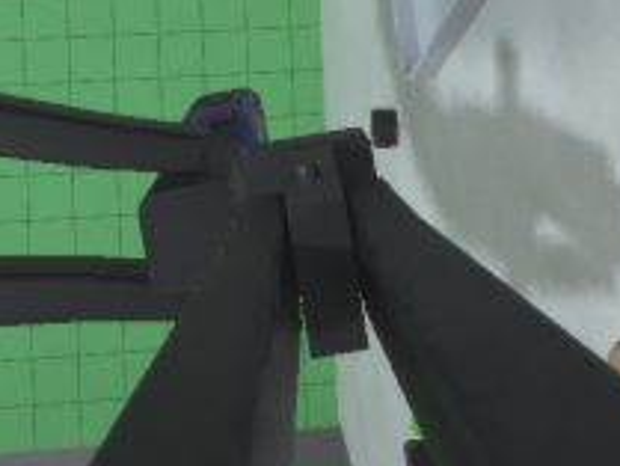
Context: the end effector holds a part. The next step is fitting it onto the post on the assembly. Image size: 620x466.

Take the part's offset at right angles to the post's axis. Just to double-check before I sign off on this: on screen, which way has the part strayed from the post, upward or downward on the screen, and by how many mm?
Upward, 9.4 mm

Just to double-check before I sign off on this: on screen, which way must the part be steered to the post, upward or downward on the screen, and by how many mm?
Downward, 9.4 mm

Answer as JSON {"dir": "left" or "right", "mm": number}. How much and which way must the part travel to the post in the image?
{"dir": "left", "mm": 24.9}

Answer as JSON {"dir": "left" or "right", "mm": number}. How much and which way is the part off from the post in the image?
{"dir": "right", "mm": 24.9}

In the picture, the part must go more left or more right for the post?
More left
